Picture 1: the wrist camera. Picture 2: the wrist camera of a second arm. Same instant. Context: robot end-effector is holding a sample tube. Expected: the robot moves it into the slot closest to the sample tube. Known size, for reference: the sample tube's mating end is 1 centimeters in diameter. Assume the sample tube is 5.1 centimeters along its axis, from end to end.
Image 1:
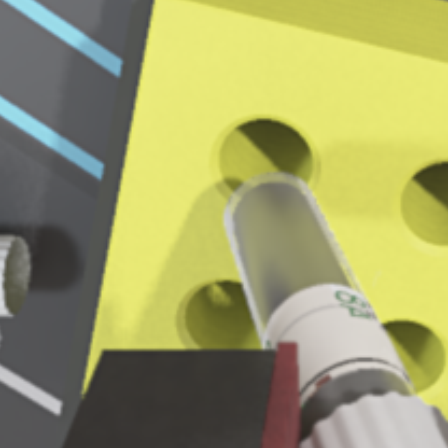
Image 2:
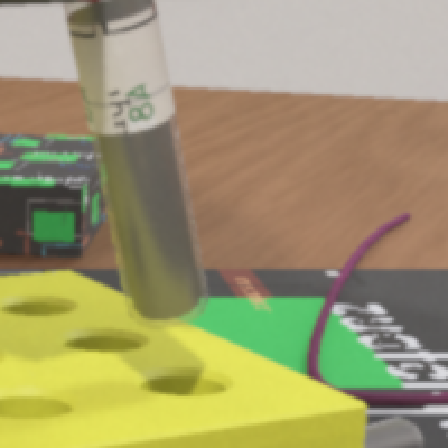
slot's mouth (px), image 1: (264, 165)
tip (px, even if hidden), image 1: (269, 211)
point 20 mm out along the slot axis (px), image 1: (239, 251)
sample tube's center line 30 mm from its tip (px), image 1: (334, 369)
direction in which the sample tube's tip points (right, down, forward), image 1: [-0.28, -0.31, 0.91]
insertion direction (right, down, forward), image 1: [0.02, -0.33, 0.94]
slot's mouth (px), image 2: (183, 381)
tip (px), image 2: (169, 311)
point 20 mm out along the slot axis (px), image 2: (189, 222)
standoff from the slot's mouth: 8.9 mm
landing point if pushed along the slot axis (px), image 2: (167, 381)
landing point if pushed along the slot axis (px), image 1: (278, 176)
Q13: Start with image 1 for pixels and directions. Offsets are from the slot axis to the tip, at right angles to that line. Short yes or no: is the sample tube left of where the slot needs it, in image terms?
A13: No
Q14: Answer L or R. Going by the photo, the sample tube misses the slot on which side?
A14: R
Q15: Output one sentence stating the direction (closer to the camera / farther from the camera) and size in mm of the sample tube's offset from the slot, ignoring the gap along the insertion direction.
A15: The sample tube is 0.8 mm farther from the camera.
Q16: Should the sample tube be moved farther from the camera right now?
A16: No
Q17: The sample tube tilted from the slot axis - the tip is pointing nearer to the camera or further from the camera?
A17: further
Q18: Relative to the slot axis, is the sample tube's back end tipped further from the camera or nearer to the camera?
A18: nearer
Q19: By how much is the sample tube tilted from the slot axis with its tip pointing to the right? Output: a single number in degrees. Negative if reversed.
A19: -16.2
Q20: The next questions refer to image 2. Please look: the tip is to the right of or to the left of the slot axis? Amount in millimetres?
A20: left, 2.0 mm
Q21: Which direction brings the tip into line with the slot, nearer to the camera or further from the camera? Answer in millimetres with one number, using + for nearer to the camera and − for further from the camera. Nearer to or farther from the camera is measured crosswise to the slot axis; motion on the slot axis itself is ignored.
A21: -0.2
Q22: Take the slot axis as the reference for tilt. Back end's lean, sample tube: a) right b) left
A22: b
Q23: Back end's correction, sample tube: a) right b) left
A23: a
